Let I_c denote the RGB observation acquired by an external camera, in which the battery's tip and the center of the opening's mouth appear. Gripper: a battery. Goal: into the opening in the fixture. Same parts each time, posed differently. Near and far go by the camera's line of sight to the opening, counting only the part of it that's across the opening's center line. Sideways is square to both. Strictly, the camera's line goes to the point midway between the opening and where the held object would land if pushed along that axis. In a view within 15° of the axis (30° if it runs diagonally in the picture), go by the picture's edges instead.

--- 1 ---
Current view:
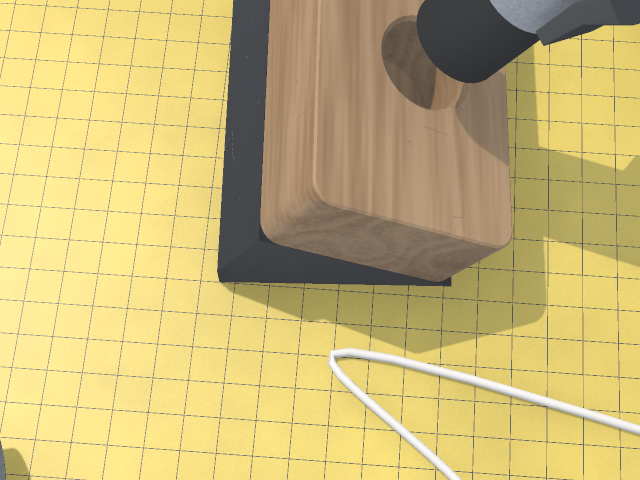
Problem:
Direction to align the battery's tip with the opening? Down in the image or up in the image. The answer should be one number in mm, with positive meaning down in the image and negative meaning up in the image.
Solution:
0.0
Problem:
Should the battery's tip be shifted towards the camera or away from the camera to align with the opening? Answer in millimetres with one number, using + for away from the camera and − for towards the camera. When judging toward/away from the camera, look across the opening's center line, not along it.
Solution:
0.0

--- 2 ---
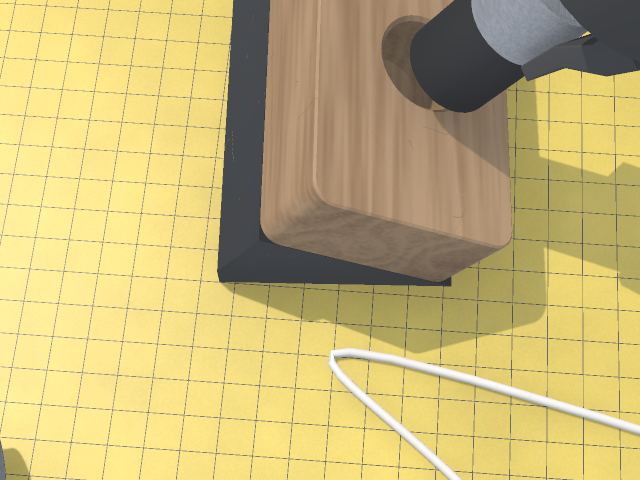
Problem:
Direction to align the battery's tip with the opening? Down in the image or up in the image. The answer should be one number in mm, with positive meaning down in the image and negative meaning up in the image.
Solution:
-6.3

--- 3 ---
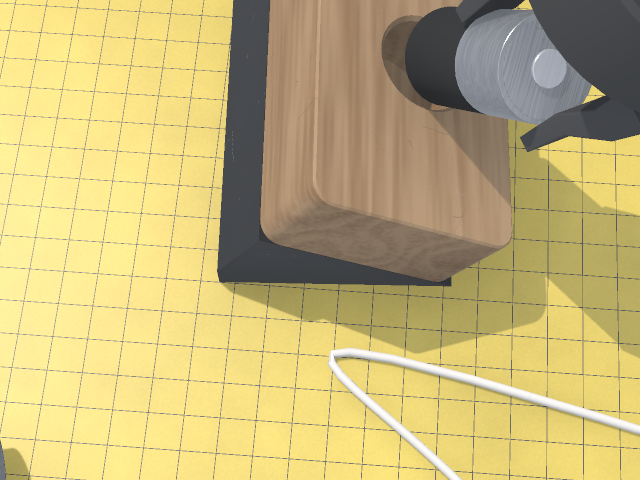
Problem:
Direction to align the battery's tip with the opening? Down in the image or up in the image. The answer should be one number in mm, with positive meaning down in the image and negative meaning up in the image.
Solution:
-2.9
